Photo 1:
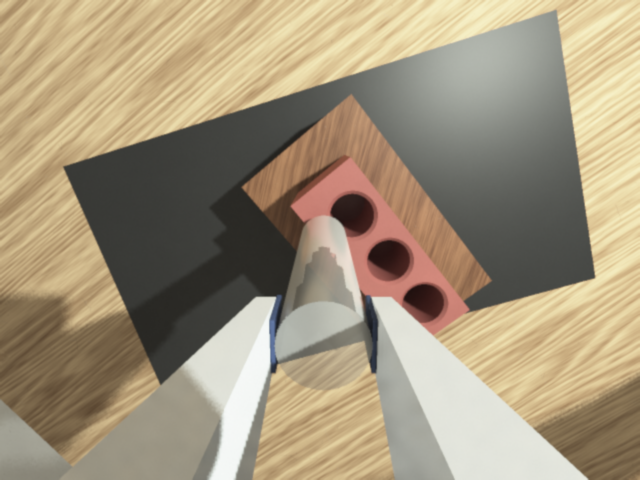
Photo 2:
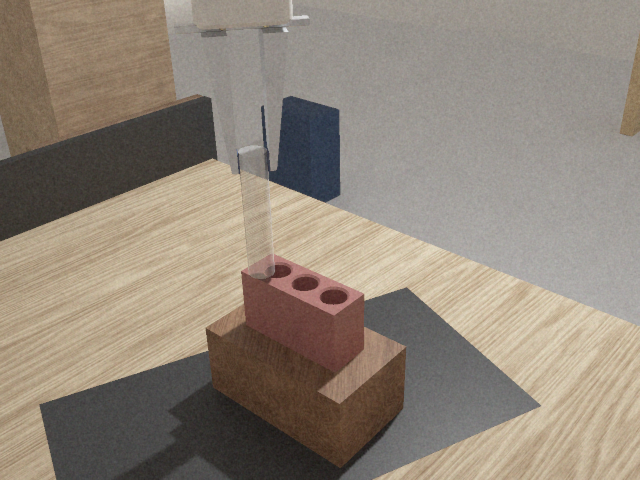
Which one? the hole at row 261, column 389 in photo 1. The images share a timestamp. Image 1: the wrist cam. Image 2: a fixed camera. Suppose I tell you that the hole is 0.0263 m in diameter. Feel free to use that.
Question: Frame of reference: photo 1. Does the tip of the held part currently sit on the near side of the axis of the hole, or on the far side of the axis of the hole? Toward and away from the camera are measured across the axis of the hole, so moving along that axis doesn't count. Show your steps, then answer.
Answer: Photo 1: tip at (323, 237), hole at (389, 261)
Photo 2: tip at (261, 272), hole at (304, 282)
Let g be the gap along the axis, d the offset away from photo 1's camera, and s the offset to the right in photo 1
s ≈ -32.3 mm
In photo 1 it looks -30.6 mm out along the axis: 0.33 g + 0.92 d + 0.19 s = -30.6
In photo 2 it looks 11.3 mm out along the axis: 0.84 g - 0.49 d + 0.24 s = 11.3
Solving: g = 5.9 mm, d = -28.7 mm
=> near side
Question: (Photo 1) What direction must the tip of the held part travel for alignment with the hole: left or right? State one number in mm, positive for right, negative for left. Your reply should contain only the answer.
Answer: +32.3
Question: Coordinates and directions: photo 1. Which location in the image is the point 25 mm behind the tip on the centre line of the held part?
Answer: (323, 248)
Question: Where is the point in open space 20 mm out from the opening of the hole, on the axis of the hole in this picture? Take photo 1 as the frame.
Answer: (394, 272)
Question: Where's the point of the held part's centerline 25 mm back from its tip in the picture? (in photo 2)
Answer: (260, 250)
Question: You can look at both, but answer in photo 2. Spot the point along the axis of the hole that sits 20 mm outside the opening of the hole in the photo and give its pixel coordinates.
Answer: (304, 264)
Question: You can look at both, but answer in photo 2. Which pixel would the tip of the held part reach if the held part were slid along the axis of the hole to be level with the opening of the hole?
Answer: (262, 277)
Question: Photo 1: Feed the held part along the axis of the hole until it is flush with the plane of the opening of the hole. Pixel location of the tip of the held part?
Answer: (323, 234)
